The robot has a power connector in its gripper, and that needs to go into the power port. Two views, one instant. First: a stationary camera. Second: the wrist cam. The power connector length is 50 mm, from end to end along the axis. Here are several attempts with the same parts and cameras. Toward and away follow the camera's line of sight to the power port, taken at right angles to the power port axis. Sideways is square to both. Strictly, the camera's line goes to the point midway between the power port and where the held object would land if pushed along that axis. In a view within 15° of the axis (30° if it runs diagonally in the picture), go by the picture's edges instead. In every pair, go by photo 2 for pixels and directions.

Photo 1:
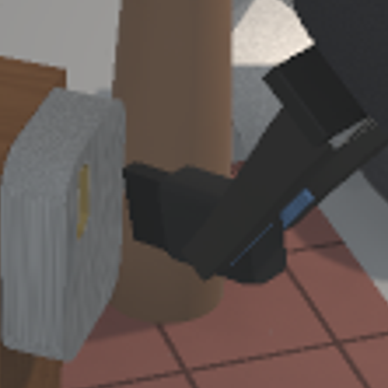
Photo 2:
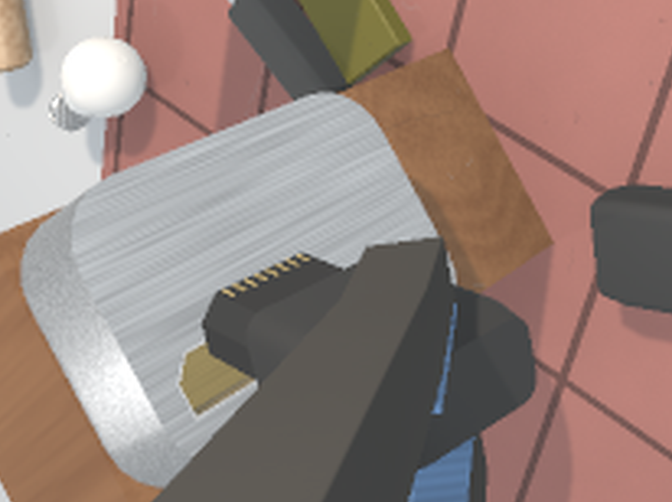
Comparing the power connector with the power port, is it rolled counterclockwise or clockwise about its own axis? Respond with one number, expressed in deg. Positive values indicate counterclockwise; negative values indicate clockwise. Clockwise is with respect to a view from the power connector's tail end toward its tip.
0.0
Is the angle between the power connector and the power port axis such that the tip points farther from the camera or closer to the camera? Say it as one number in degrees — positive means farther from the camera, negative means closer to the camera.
+11.9
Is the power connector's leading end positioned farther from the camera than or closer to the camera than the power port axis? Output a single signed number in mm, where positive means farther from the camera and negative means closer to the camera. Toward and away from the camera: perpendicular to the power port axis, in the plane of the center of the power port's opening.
0.0
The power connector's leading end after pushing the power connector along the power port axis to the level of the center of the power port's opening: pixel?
[219, 320]

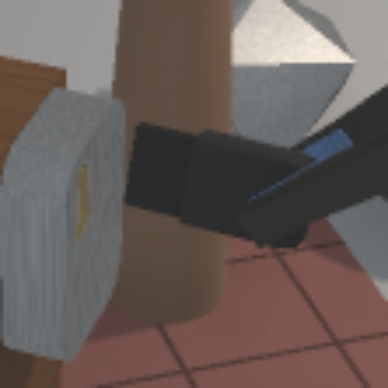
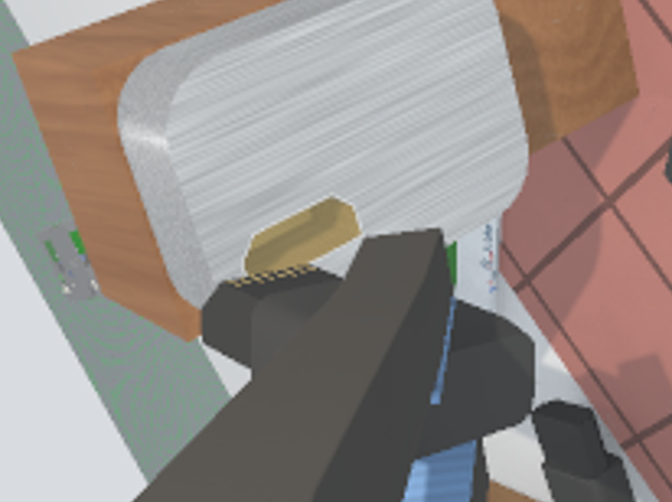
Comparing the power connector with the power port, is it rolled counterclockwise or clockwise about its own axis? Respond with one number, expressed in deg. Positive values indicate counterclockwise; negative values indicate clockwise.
-17.4
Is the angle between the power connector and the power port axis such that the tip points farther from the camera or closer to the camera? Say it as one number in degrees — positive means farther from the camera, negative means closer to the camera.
-2.1
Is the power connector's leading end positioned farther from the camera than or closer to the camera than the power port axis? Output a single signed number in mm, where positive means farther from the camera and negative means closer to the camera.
-11.2
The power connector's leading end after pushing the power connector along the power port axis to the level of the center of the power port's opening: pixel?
[222, 280]

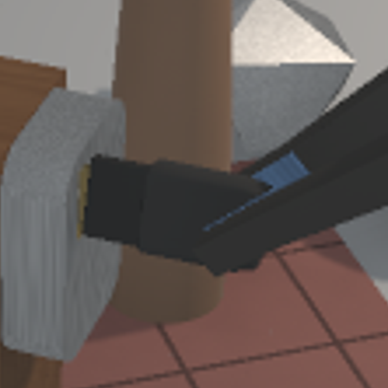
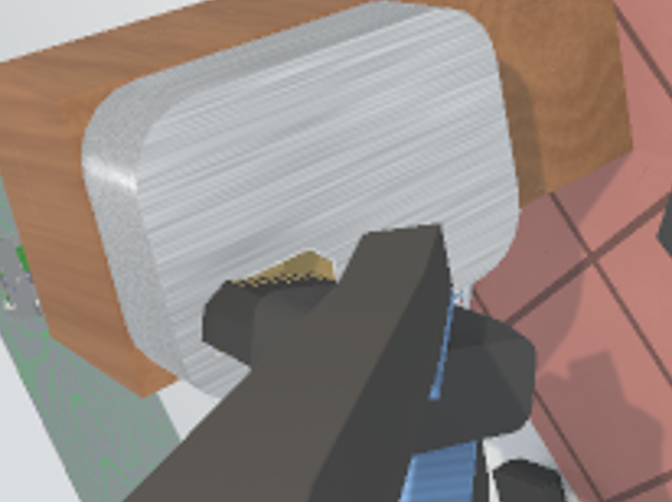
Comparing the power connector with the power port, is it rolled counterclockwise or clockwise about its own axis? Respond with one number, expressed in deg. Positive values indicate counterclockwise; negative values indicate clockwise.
-19.3
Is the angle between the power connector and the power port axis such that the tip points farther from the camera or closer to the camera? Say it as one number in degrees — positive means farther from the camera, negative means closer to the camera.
+0.8
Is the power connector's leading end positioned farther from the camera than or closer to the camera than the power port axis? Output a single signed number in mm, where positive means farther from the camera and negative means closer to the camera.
-1.7
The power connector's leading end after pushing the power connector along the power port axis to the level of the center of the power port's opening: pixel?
[261, 301]

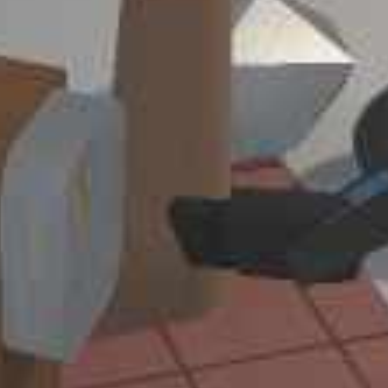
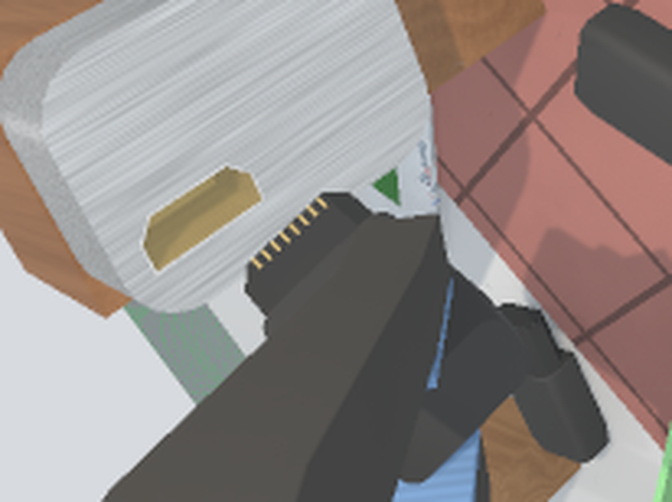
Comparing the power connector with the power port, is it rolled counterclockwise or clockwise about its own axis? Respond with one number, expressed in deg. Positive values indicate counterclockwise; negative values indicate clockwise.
+17.2
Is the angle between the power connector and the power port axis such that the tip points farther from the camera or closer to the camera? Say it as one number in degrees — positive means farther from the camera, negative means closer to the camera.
+3.4
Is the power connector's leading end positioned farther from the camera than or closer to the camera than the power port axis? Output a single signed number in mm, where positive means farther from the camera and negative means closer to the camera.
+1.5
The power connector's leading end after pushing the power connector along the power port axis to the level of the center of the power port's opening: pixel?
[210, 208]
